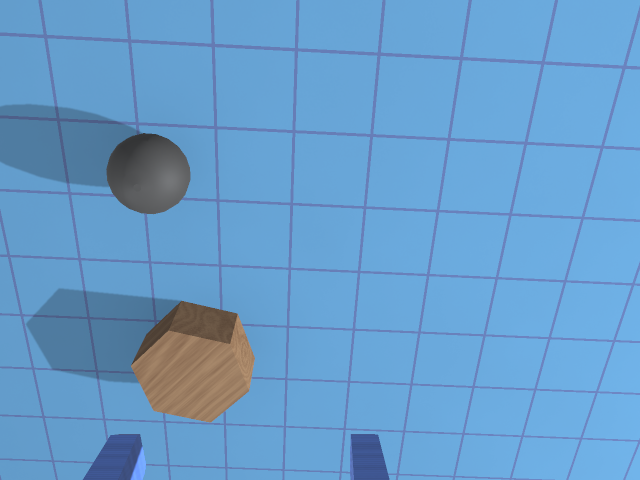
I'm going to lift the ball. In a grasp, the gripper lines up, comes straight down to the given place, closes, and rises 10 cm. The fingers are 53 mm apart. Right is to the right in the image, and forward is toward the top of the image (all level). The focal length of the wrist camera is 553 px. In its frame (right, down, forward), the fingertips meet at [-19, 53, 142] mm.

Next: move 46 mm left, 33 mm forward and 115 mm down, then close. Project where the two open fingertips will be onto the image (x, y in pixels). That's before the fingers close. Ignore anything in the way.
[102, 179] and [228, 178]

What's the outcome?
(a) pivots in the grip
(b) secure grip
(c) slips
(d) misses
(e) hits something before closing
b

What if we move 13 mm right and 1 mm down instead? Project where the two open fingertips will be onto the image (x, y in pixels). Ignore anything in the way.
[193, 447] and [400, 447]
